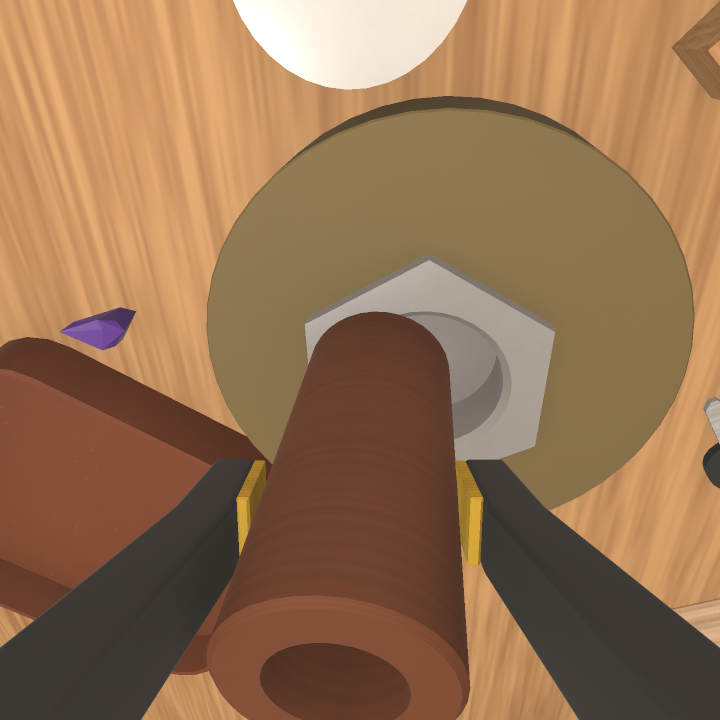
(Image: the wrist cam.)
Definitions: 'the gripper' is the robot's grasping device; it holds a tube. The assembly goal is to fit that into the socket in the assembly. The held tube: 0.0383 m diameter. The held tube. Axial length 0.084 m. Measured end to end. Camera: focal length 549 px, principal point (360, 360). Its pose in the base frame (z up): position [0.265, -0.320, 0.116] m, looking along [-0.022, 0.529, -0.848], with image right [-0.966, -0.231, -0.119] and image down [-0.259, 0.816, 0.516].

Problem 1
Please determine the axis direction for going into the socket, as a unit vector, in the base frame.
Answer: [0.00, 0.00, -1.00]
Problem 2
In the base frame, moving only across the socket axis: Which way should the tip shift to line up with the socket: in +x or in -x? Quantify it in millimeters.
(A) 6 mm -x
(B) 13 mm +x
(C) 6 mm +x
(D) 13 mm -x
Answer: D
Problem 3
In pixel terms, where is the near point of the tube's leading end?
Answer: (383, 311)
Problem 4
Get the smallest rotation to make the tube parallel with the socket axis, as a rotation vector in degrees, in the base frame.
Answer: [-1, 1, 0]
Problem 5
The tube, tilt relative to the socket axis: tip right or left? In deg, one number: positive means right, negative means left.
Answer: -1
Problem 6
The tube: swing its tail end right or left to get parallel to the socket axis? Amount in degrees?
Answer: left, 1°
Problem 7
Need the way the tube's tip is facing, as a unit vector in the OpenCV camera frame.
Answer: [0.10, -0.51, 0.85]
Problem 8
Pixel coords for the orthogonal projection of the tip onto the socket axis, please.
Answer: (424, 388)
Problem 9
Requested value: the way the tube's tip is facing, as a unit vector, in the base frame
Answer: [0.01, 0.01, -1.00]
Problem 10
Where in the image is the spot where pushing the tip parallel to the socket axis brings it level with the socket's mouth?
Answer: (379, 373)
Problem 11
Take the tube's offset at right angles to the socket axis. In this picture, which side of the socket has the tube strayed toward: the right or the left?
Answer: It has strayed toward the left.
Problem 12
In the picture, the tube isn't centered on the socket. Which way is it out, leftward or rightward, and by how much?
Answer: Leftward, 13 mm
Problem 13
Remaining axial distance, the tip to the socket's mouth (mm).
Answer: 0 mm
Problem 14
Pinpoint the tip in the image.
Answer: (379, 374)
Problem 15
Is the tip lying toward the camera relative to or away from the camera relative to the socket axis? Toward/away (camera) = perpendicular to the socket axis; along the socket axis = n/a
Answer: toward
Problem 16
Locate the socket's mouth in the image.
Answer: (424, 387)
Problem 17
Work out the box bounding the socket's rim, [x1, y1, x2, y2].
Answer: [348, 318, 503, 447]
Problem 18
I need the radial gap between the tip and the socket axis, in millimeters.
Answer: 13 mm
